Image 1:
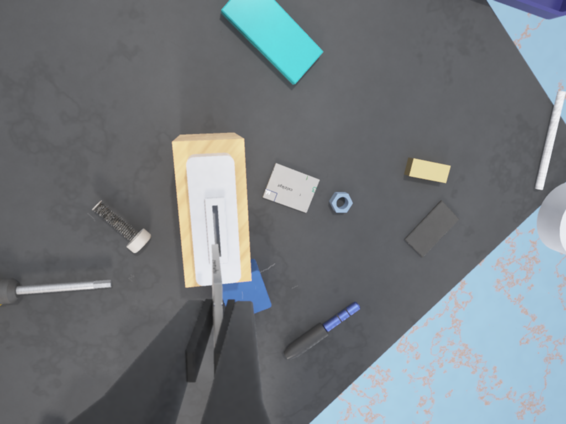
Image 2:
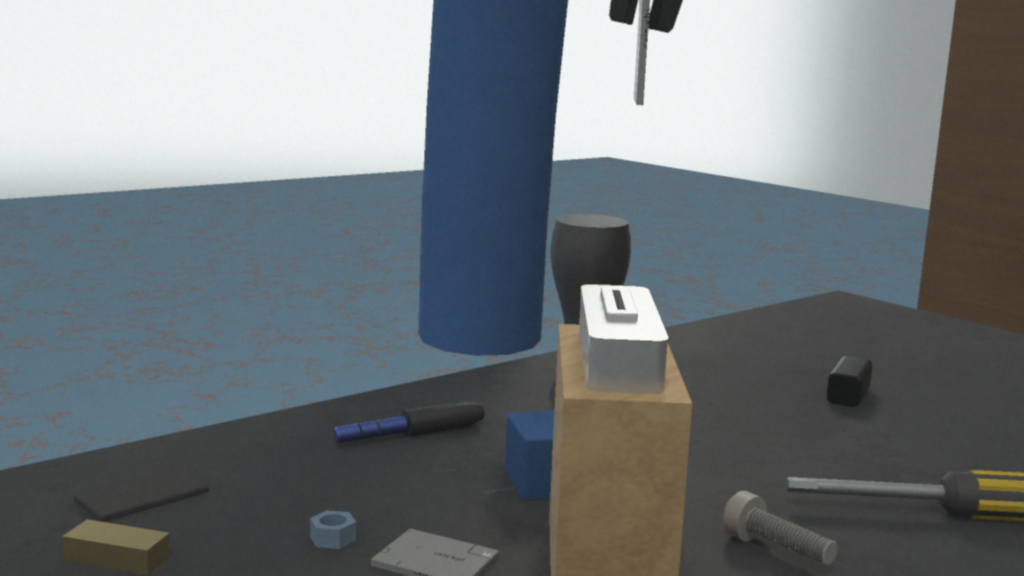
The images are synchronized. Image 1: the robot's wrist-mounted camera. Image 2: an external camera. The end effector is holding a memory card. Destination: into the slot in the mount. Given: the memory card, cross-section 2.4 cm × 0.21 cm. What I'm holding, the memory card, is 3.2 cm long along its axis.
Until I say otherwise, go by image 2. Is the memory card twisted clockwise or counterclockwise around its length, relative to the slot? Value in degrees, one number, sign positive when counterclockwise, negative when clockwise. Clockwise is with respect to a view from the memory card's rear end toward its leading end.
-3

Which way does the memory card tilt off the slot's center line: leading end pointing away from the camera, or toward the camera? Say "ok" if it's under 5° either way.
ok
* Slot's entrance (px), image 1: (216, 231)
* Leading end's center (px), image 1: (215, 279)
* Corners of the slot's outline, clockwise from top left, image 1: (211, 205), (217, 205), (221, 256), (215, 257)
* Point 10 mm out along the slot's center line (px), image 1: (217, 237)
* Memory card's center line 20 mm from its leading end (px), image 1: (217, 307)
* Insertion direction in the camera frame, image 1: [-0.18, -0.22, 0.96]
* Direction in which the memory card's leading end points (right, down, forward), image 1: [-0.18, -0.22, 0.96]
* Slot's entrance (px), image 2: (618, 299)
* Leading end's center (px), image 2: (638, 102)
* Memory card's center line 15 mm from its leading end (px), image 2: (641, 47)
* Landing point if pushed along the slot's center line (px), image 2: (626, 299)
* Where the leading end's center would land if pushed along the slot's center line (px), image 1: (211, 231)
